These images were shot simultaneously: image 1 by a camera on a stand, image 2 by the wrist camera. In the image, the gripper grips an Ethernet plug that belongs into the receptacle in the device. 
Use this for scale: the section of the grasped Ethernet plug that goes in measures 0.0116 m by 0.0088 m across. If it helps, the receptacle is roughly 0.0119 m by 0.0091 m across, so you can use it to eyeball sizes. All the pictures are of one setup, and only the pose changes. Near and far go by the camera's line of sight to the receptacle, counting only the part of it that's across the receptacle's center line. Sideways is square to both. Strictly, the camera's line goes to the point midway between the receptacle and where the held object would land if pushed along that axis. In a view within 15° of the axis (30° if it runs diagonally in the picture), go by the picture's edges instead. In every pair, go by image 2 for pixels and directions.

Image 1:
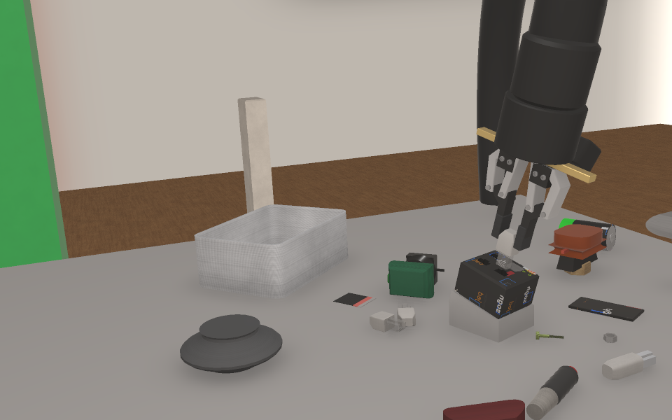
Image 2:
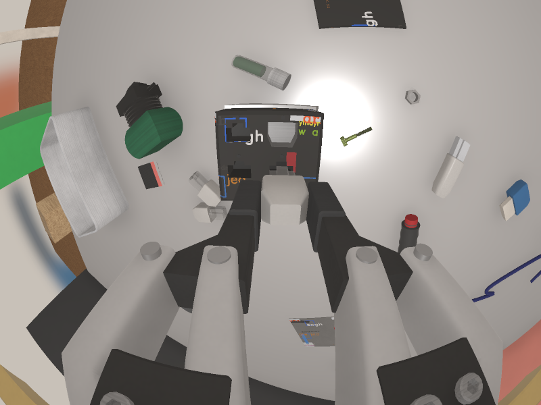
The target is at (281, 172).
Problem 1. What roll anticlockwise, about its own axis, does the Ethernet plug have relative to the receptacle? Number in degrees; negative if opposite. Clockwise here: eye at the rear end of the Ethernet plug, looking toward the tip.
0

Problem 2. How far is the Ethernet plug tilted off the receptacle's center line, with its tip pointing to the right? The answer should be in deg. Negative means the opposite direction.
0

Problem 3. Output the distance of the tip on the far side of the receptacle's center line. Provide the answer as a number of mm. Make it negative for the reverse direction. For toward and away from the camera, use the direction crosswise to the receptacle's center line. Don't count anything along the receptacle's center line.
0.0
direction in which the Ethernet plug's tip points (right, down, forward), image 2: [0.01, -0.47, 0.88]

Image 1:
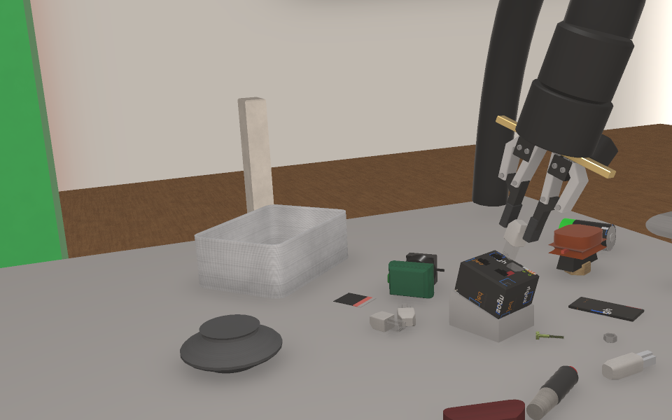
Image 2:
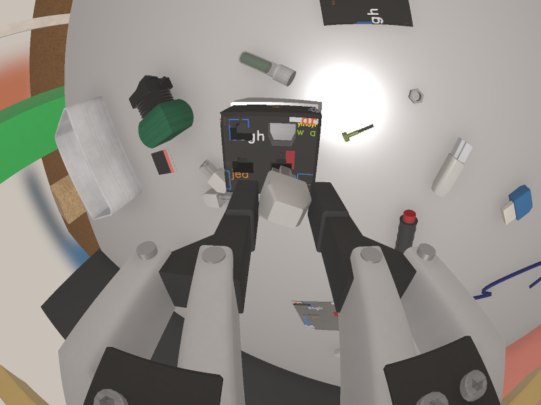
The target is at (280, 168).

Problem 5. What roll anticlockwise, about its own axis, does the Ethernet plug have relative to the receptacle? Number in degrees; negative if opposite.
-19

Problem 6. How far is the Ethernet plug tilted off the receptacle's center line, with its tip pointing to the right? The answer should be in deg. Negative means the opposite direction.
-4

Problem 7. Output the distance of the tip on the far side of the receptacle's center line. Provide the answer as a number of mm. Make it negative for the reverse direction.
-2.8
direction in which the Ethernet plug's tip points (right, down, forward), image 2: [0.01, -0.47, 0.88]

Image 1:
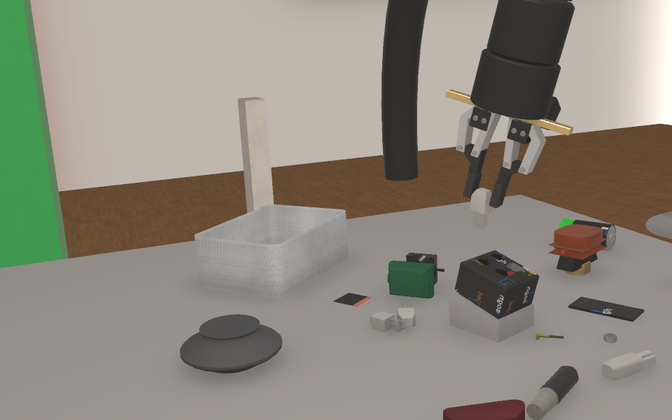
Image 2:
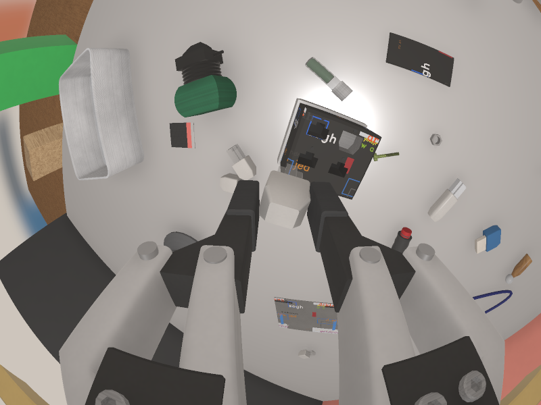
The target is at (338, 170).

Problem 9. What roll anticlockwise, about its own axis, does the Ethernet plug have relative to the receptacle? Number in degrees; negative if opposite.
2

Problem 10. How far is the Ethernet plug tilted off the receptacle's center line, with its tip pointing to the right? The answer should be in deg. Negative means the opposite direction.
6

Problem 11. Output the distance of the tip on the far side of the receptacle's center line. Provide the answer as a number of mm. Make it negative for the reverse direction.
-23.2
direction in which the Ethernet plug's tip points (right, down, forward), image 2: [0.15, -0.50, 0.85]

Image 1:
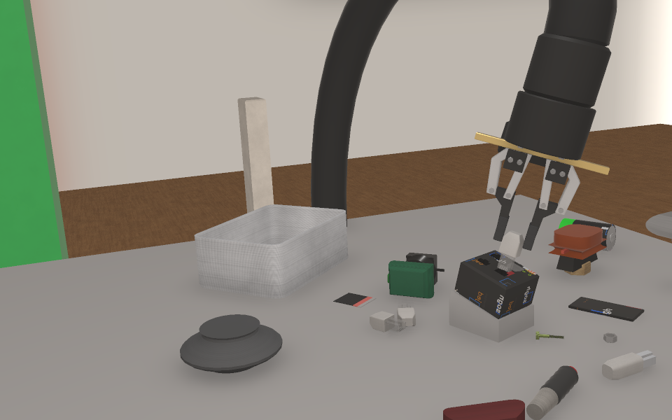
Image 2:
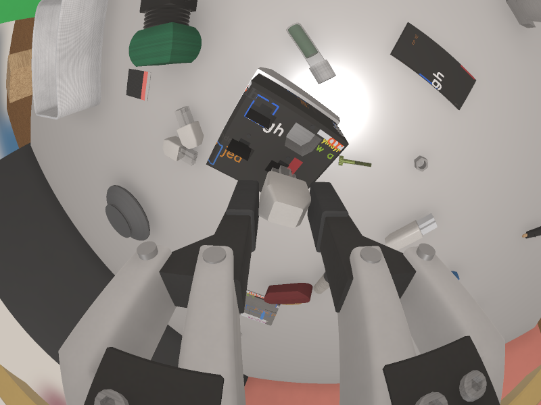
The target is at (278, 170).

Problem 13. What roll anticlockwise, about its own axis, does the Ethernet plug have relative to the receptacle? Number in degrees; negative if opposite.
14

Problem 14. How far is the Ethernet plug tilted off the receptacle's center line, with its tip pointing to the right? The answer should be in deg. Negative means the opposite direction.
-2

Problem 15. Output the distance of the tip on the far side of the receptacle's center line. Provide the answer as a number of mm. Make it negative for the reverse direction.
0.9
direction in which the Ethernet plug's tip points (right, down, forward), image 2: [0.01, -0.47, 0.88]
